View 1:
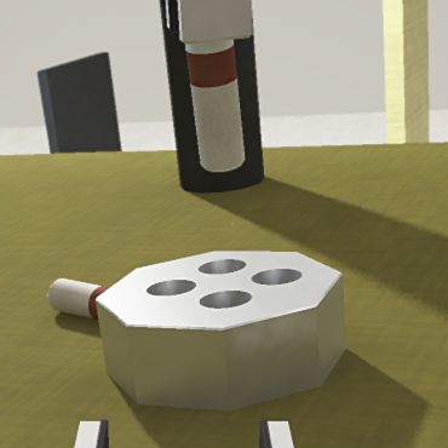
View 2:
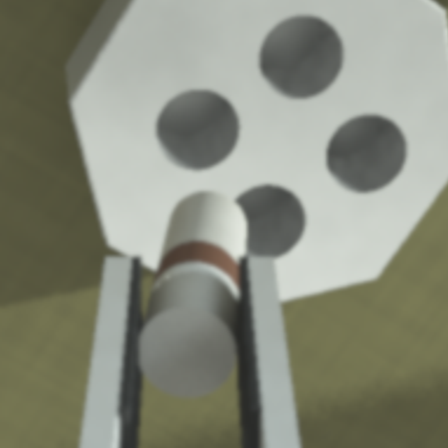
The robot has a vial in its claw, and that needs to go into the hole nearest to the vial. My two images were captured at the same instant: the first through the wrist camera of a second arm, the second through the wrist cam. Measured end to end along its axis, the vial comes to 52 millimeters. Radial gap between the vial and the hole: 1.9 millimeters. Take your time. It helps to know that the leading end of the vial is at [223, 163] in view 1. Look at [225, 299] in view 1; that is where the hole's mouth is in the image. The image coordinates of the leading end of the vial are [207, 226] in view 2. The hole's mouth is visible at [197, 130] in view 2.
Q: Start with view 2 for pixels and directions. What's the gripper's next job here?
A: Swing the vial's tail end 9° right and 6° farther from the camera, pivoting on its tip. Move the vial 4 mm right and 1 mm closer to the camera. Then guide it straight in.
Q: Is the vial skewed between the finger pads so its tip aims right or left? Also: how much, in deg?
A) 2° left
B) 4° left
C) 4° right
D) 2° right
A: C
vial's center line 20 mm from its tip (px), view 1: [215, 99]
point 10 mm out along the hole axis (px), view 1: [222, 269]
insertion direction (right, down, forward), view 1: [0.11, 0.90, 0.41]
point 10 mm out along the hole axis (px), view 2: [203, 146]
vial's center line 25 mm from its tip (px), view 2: [198, 279]
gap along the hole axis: 44 mm
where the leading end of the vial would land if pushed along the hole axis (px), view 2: [180, 143]
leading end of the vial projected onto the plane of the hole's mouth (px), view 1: [236, 301]
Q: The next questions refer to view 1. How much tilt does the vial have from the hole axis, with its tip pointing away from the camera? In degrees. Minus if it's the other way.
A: 11
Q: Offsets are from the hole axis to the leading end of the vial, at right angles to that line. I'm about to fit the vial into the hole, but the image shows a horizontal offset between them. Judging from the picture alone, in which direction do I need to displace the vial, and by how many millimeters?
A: Left, 3 mm.
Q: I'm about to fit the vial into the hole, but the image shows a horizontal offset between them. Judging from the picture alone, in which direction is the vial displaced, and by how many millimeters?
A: Right, 3 mm.
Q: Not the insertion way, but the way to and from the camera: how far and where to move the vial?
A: 3 mm farther from the camera
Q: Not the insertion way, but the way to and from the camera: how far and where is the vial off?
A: 3 mm too close to the camera
